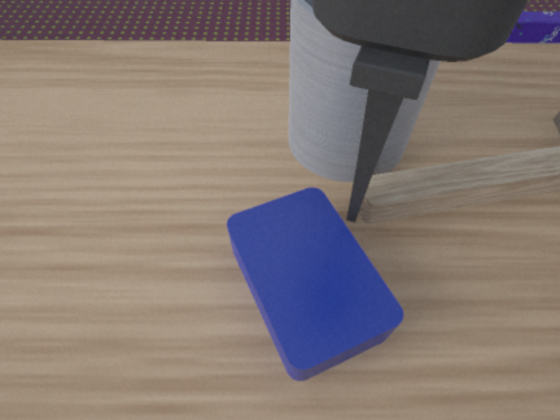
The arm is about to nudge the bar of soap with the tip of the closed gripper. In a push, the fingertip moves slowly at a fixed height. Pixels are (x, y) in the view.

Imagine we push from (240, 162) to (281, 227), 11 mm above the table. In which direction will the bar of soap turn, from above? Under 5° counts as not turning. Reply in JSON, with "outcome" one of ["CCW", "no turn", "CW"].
{"outcome": "no turn"}
